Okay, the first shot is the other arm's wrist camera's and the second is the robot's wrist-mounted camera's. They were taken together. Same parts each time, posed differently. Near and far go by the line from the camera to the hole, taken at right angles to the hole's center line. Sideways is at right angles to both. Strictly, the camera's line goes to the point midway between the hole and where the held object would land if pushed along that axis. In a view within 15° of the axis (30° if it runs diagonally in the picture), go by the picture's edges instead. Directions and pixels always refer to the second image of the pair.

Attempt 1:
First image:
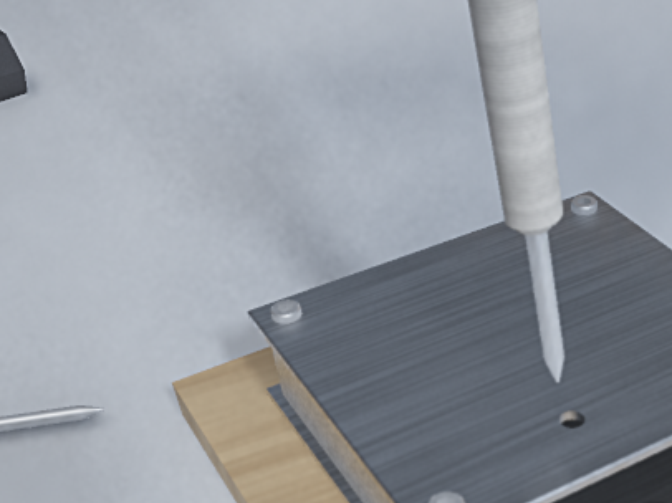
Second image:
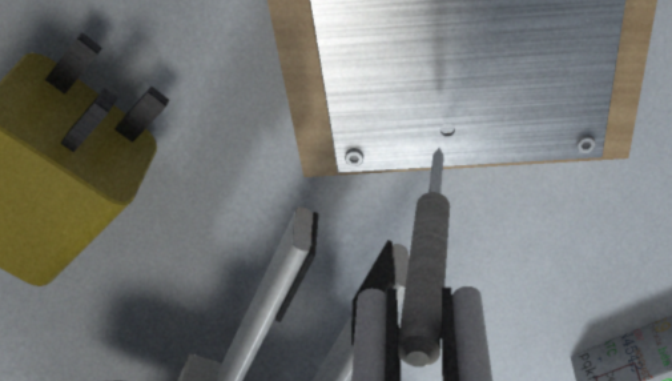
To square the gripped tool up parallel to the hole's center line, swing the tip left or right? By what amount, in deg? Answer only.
4.7° left
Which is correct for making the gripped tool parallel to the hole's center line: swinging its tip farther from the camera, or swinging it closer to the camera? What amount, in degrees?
4.8° closer
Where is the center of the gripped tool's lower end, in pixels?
[439, 148]

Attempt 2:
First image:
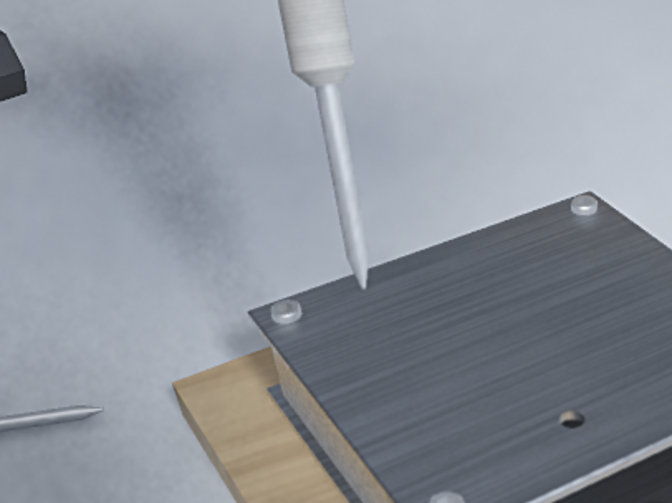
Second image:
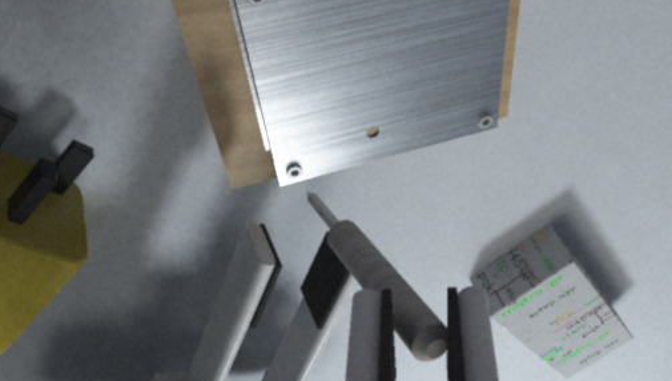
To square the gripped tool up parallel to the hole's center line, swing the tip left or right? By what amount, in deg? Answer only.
9.9° right
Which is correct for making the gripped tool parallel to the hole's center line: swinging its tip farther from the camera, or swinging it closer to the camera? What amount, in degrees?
18.3° closer
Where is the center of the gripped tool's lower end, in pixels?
[307, 192]

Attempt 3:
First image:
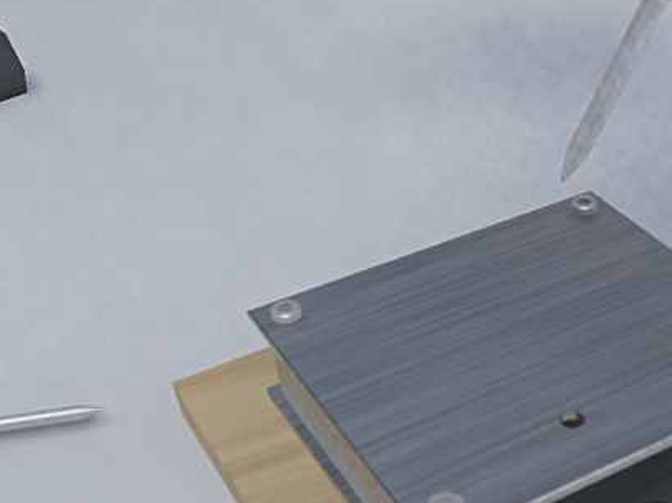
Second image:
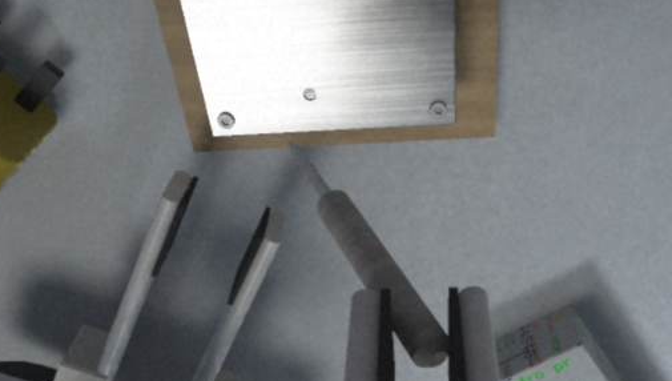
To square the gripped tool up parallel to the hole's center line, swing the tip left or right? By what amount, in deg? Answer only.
27.4° right
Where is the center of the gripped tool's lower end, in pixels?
[290, 141]

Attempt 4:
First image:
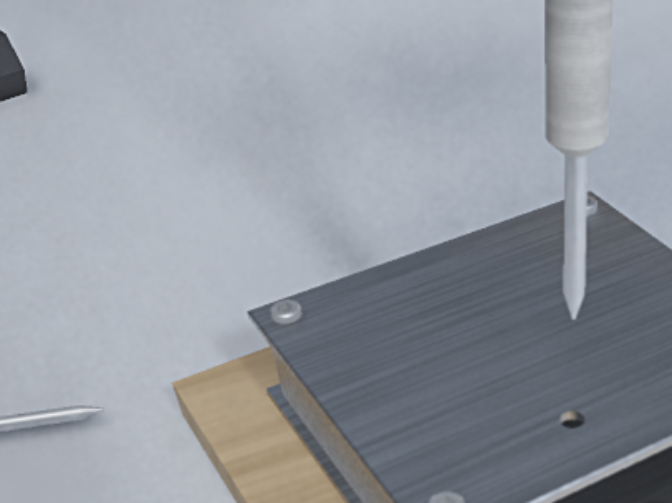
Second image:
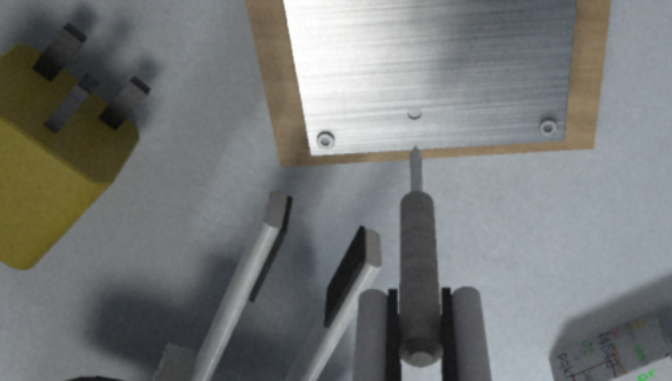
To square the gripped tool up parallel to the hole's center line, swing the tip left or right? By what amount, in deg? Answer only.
0.0°
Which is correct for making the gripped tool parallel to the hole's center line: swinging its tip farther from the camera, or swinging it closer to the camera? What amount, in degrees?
0.0°
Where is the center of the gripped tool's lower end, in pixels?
[415, 146]
